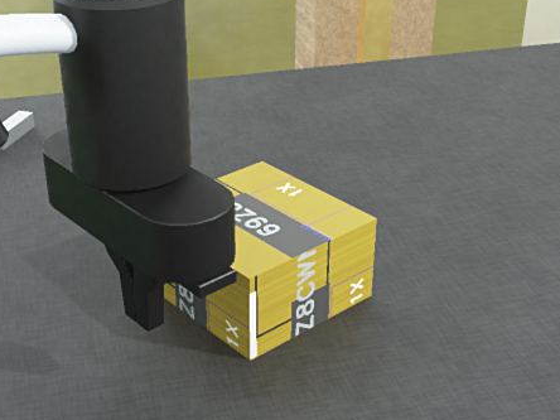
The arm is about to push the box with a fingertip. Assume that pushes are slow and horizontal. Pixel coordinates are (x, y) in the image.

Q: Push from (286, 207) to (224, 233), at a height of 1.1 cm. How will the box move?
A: It slides, and turns counterclockwise by about 20° (seen from above).
